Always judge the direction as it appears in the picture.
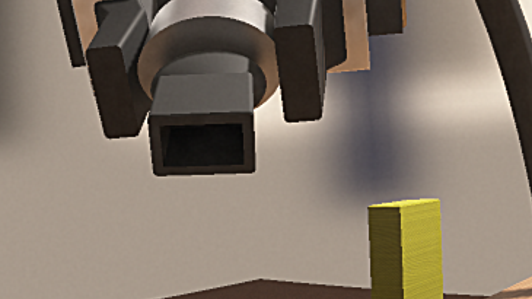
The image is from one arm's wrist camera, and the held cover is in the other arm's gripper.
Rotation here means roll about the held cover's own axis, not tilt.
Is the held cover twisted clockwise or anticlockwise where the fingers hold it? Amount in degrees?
clockwise, 6°
